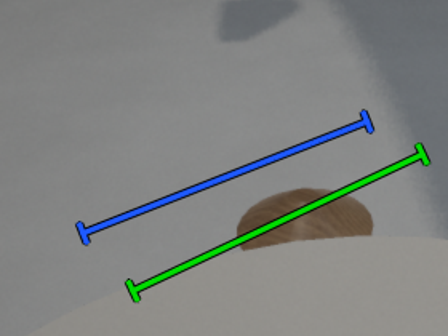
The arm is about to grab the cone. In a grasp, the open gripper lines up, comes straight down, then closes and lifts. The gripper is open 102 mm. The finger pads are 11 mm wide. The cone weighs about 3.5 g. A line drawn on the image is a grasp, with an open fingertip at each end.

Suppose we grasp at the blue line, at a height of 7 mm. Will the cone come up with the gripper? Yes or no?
No
